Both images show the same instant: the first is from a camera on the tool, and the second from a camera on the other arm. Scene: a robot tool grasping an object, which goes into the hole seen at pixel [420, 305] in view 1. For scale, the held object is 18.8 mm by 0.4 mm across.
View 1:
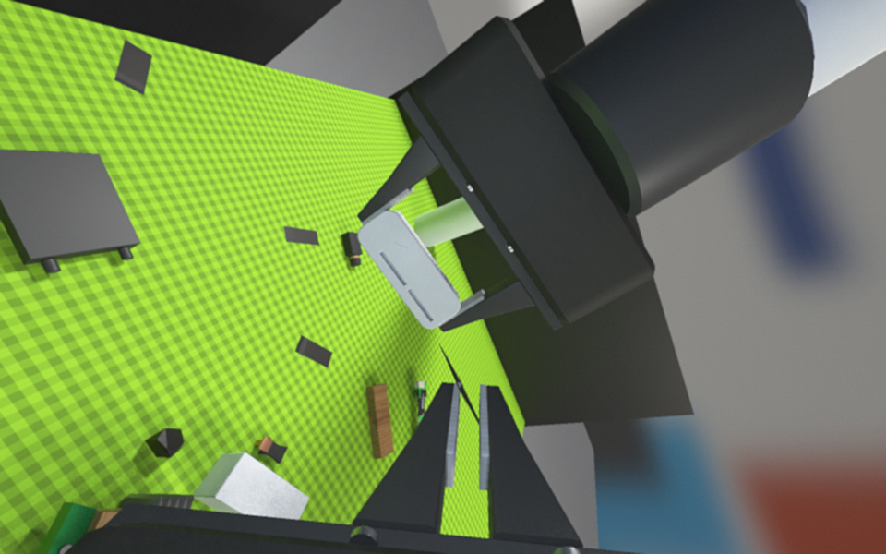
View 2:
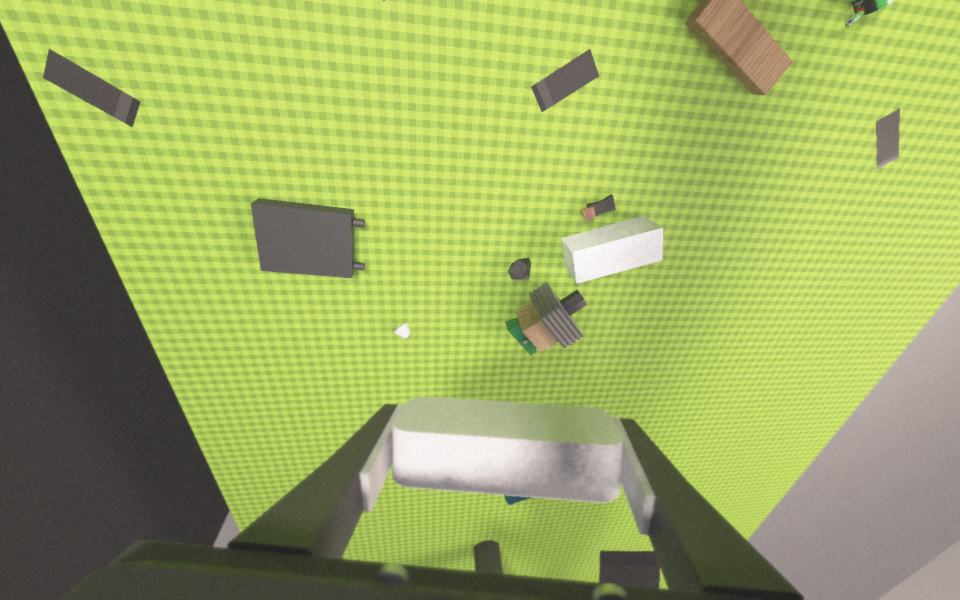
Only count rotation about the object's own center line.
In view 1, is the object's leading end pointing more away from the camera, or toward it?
away

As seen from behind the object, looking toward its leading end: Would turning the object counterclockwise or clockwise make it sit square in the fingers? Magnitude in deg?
30.5° clockwise

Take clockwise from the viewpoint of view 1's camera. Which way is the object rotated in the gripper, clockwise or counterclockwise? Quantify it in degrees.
30.5° counterclockwise
